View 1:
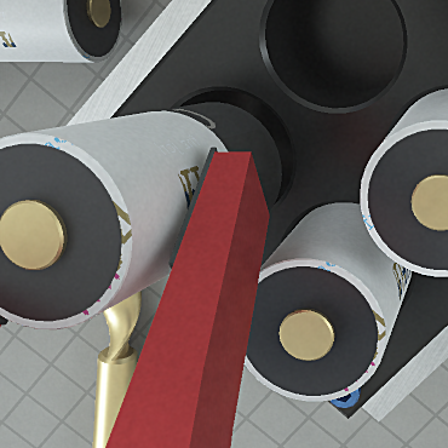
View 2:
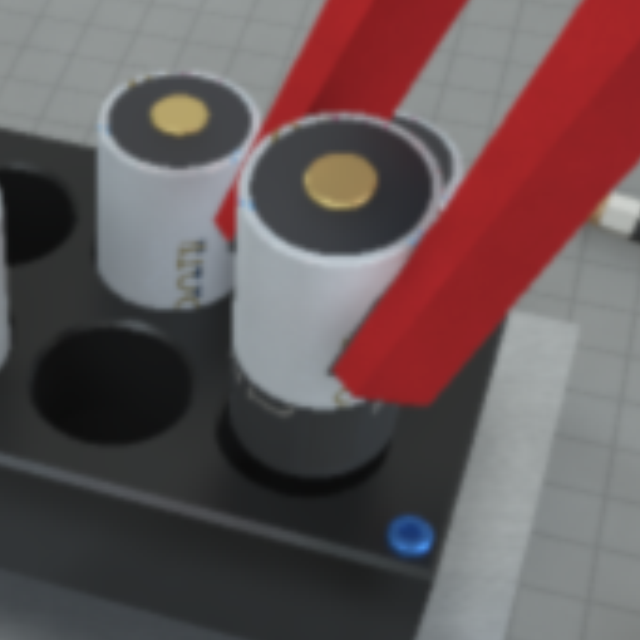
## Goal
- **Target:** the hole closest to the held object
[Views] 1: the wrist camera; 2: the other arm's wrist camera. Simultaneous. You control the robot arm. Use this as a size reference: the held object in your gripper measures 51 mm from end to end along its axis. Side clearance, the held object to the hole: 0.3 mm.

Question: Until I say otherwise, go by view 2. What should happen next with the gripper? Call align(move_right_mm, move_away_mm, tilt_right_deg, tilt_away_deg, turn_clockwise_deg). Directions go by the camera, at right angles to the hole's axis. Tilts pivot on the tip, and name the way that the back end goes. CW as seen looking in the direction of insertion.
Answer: align(-1.0, -0.8, 2, 7, 0)
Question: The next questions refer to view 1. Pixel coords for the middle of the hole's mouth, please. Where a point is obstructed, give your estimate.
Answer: (225, 157)
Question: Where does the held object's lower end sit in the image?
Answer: (217, 169)
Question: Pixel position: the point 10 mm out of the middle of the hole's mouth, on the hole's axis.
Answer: (204, 171)
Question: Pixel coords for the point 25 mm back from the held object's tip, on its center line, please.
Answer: (144, 195)
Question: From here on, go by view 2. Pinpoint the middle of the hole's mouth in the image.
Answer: (302, 428)
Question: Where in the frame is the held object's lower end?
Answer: (312, 408)
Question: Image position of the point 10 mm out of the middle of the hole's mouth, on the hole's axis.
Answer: (310, 386)
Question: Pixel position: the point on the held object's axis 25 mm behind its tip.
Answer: (325, 308)
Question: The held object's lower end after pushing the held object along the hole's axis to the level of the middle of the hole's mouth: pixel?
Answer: (309, 426)
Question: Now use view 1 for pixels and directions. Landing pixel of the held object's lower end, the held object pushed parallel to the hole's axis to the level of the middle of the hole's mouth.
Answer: (226, 163)
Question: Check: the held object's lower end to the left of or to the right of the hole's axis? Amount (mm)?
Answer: 0.0 mm
